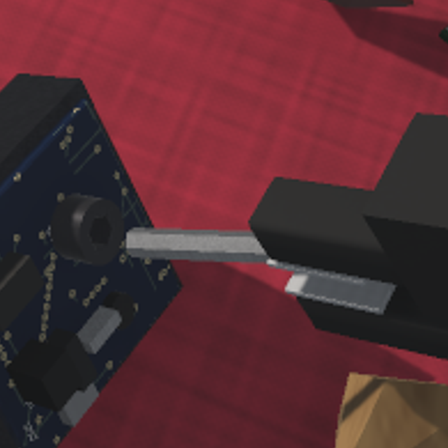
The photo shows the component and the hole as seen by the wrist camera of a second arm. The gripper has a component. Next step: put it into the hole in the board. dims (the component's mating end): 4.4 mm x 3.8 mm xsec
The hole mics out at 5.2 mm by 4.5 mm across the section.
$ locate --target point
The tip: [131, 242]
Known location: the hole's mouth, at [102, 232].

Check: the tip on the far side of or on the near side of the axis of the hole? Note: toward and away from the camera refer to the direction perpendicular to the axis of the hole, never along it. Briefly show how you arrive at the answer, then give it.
Tip at [131, 242], hole at [102, 232]
Gap along the axis ≈ 7.4 mm
Pushed straight in, it lands at [94, 235]
Its miss has a component of 6.6 px to the near side
Scale that way ≈ 4.5 px/mm
Offset = 6.6 / 4.5 = 1.5 mm
Final answer: Near side

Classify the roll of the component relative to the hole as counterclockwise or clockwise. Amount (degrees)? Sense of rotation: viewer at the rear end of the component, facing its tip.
Hard to tell from this view: somewhere between 12° clockwise and 16° counterclockwise. A closer look or another angle would help.

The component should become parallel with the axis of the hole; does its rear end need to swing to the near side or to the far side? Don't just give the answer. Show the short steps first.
If it were straight, the component would be seen about 48° from end-on
It's seen about 60° from end-on
Its rear end leans 60 - 48 = 12° to the far side, so its tip points to the near side
Final answer: Near side

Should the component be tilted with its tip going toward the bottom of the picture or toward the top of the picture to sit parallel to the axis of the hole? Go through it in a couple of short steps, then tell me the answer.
Tip at [131, 242]
10 mm back along its center line: [191, 244]
If it were straight, that would be at [183, 253]
The difference has a component of 9.9 px toward the top of the picture
At about 7.12 px/mm, that's 9.9 / 7.12 = 1.4 mm
Its rear end leans asin(1.4 / 10) = 8° that way, so its tip points toward the bottom of the picture
Final answer: Up

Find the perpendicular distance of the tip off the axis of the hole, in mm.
1.6
